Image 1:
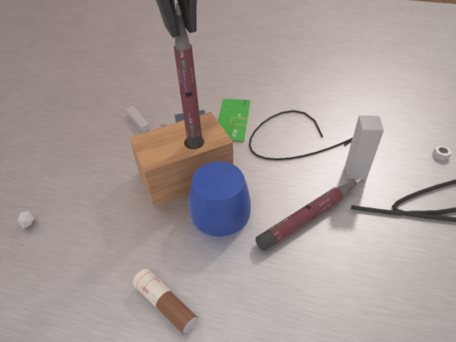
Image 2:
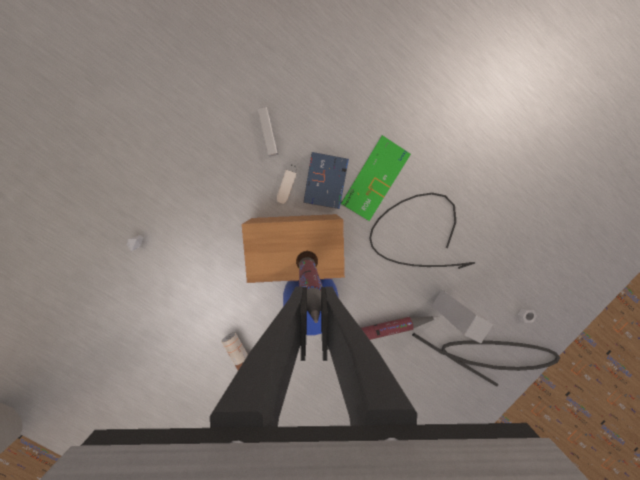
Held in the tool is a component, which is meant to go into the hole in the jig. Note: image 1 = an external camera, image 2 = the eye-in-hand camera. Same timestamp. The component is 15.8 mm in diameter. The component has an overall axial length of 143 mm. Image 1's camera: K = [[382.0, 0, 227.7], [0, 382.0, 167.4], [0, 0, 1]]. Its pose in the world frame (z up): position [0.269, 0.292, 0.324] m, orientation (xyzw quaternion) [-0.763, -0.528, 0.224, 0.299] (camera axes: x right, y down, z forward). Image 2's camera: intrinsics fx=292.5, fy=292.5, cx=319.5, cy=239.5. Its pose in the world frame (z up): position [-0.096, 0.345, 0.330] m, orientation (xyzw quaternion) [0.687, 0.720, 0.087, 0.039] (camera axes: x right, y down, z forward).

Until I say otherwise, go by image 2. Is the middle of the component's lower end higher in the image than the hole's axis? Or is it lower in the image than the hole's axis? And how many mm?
lower, 3.6 mm

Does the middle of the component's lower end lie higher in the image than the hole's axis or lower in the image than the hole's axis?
lower

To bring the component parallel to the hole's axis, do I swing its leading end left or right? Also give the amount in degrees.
right, 1°

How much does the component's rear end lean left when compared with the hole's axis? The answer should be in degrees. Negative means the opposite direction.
-1
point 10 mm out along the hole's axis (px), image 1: x=193, y=135

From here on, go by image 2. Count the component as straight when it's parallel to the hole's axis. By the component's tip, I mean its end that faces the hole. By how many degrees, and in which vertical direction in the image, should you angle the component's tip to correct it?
4° up

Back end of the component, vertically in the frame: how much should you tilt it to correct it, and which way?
4°, down
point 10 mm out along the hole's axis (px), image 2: x=307, y=264
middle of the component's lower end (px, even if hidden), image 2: x=307, y=265
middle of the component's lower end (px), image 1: x=195, y=143
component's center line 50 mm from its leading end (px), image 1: x=190, y=102
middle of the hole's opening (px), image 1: x=194, y=142
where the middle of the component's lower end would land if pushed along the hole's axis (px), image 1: x=195, y=144
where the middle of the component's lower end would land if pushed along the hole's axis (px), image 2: x=307, y=265
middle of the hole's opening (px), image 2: x=307, y=261

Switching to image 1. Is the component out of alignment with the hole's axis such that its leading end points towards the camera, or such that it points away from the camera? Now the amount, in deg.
towards, 4°

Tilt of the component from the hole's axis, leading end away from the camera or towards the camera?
towards
